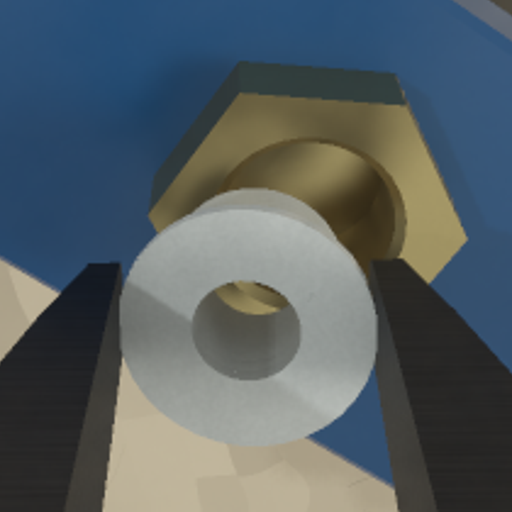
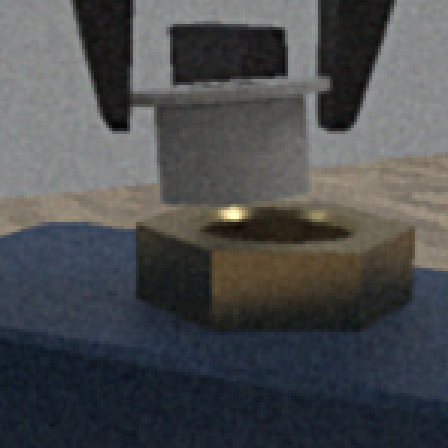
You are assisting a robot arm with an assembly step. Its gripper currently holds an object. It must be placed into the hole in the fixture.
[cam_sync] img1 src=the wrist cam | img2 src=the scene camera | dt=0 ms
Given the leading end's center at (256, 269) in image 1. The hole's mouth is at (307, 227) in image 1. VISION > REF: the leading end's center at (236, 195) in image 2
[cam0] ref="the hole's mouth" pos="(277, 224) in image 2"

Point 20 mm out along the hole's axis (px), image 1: (316, 295)
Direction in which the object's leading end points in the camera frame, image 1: [0.10, -0.26, 0.96]
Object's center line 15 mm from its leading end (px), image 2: (230, 111)
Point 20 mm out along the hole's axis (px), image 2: (280, 115)
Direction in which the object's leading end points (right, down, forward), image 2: [0.07, 1.00, 0.03]
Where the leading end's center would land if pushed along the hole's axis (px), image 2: (235, 229)
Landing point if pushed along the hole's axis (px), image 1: (256, 249)

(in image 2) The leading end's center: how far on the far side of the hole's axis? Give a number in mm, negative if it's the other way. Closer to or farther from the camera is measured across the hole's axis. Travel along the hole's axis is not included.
-5.3

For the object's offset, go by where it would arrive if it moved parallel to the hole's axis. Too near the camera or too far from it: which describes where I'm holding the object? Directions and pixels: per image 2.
Too near the camera.

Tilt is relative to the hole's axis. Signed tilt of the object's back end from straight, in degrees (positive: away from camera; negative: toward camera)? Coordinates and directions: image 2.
+4°

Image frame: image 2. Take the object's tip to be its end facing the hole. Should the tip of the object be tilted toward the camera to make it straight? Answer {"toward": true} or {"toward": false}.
{"toward": false}

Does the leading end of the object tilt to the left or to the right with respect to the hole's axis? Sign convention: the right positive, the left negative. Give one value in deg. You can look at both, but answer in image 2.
6

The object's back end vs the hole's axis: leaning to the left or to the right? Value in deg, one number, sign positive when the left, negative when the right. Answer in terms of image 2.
6

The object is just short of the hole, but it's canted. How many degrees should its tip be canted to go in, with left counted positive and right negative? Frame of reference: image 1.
+5°
